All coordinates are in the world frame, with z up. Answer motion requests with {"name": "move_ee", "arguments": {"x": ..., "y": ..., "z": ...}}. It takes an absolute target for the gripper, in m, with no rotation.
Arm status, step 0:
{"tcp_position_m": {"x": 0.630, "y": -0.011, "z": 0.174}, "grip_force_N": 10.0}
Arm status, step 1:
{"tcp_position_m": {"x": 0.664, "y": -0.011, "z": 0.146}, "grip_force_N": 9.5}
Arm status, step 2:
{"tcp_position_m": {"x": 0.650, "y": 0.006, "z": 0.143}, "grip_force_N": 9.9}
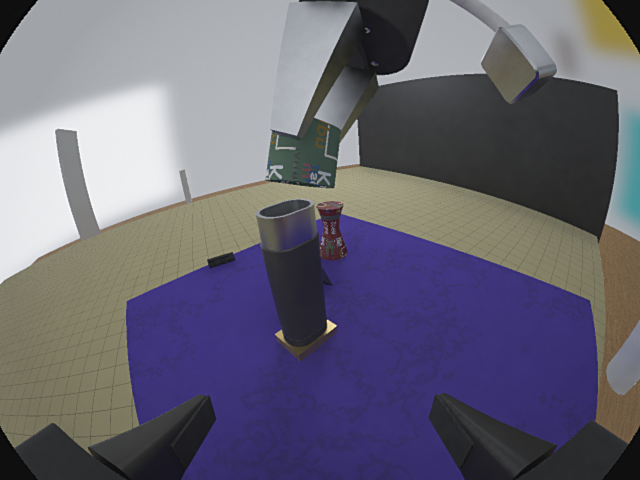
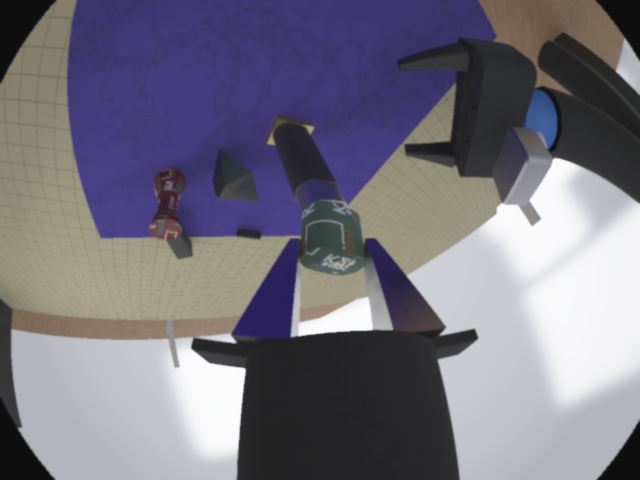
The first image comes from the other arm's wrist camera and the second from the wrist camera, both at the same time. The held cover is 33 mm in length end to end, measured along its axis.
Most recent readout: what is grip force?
9.9 N
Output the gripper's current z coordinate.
0.143
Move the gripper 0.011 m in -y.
{"name": "move_ee", "arguments": {"x": 0.650, "y": -0.005, "z": 0.143}}
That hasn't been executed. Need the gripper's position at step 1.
{"x": 0.664, "y": -0.011, "z": 0.146}
